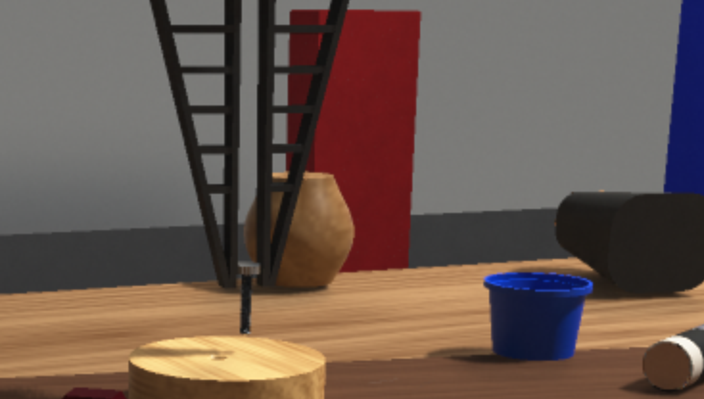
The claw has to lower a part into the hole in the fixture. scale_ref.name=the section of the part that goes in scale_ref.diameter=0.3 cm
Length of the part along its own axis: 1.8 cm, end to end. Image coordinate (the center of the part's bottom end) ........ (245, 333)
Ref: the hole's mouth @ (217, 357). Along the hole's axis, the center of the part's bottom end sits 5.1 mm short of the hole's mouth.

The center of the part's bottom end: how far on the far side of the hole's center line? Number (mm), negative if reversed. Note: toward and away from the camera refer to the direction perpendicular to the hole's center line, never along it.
6.6
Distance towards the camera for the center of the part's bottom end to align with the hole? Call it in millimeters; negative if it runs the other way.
6.6
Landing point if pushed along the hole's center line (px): (244, 352)
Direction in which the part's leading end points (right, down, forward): [-0.02, 0.95, 0.30]
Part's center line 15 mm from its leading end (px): (246, 276)
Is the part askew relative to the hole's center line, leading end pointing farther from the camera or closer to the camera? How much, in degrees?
Can't tell exactly from this view: somewhere between 21° closer and 7° farther. I'd look again from closer, or from another side.
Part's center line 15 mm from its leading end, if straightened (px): (246, 276)
